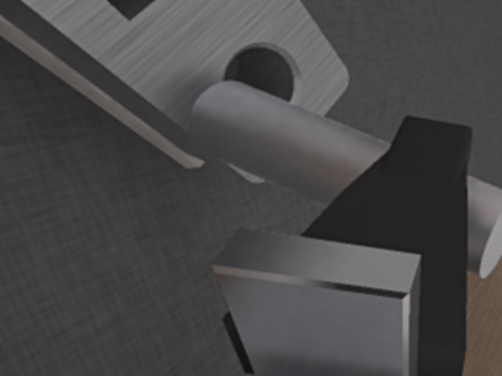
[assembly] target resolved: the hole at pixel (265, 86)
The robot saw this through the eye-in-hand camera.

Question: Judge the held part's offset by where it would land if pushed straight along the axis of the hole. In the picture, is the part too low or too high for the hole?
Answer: It's too low in the picture.
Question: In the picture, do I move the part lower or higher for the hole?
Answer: Move it higher in the picture.
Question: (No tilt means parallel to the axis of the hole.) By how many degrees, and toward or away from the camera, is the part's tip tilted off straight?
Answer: 11 degrees, toward the camera.
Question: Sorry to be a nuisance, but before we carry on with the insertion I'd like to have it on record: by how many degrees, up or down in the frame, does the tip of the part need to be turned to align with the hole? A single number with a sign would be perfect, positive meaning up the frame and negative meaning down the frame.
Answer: -3°
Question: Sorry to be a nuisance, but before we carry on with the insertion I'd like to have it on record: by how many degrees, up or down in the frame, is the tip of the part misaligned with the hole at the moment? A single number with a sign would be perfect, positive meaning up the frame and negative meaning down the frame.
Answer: +3°
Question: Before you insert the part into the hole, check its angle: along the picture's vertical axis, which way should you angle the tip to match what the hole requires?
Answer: Down
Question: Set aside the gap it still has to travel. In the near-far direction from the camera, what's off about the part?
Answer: It's too near the camera.
